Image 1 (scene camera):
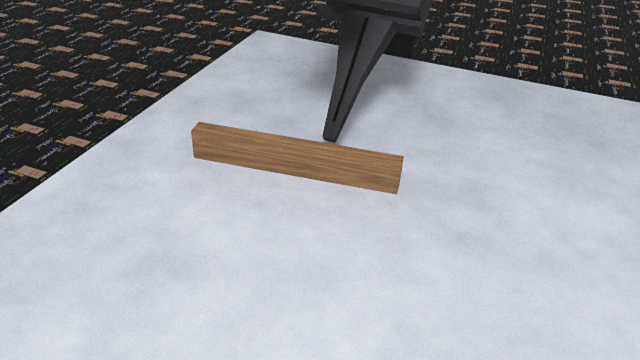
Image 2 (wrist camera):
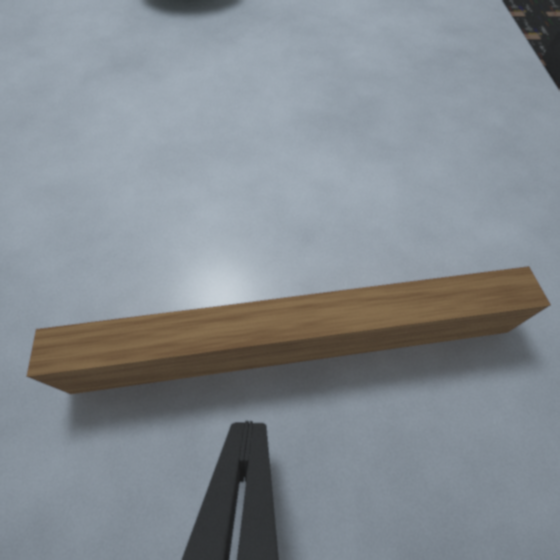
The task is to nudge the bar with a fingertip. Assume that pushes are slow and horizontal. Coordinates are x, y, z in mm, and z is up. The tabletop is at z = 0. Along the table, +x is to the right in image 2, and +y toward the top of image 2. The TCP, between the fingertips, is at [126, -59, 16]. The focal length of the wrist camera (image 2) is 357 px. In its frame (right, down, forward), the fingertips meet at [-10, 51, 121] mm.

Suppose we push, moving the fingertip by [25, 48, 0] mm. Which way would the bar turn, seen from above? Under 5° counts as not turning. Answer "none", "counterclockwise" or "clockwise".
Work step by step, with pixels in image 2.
The push goes from [249, 430] to [316, 302].
In image 2, it goes mostly up.
The center of mass is at [297, 331].
The push's line passes through the center of mass.
Pushing up, through the center of mass, slides it with almost no turn.
Answer: none
